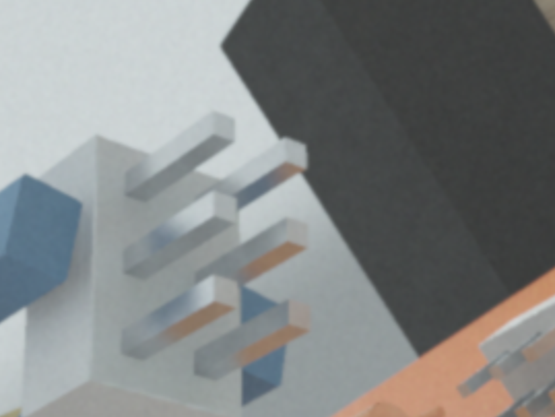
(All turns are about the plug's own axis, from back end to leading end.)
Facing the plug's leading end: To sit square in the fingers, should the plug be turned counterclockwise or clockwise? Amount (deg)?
10° clockwise

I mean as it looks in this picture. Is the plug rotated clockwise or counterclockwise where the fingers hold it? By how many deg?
10° counterclockwise

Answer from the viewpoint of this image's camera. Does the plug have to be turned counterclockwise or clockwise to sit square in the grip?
Clockwise

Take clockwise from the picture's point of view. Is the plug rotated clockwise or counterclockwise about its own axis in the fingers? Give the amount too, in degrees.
10° counterclockwise
